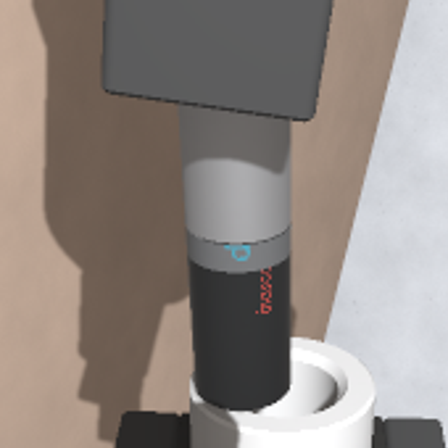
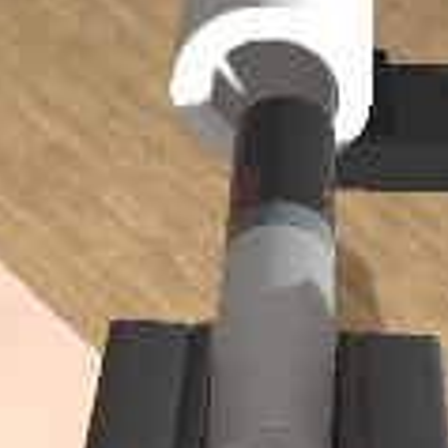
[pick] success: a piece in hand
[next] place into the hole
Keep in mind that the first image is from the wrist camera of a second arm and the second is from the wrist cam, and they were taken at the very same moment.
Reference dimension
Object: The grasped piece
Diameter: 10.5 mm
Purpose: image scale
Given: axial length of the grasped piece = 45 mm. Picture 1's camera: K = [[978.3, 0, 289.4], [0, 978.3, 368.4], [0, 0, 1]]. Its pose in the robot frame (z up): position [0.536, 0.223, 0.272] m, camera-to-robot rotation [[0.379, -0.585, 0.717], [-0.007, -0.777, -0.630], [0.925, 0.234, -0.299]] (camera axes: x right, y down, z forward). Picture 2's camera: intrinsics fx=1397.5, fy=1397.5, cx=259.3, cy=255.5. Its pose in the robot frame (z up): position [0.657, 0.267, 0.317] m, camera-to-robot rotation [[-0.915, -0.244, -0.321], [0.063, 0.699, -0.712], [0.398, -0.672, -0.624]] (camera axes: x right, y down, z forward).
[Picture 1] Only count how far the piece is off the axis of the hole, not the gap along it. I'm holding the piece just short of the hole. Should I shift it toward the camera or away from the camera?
I should shift it away from the camera.
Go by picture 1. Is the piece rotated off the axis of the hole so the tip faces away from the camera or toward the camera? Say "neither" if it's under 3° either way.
neither
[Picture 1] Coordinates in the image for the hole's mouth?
[282, 380]
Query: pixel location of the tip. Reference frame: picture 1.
[243, 386]
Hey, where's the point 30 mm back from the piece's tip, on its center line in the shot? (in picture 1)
[235, 119]
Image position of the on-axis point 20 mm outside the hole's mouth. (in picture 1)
[287, 213]
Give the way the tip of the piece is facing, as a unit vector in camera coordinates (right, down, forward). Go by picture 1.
[0.00, 0.84, 0.54]
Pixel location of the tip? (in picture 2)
[285, 133]
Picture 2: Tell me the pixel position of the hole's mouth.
[269, 96]
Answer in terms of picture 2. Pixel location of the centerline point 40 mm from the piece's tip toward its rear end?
[269, 432]
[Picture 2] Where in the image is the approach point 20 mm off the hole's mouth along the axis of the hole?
[254, 224]
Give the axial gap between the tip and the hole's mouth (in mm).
0 mm
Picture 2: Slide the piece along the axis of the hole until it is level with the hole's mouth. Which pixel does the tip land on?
[285, 131]
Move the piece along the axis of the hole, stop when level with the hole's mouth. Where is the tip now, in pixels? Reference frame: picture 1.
[243, 388]
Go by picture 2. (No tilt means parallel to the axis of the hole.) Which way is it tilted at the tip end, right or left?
left
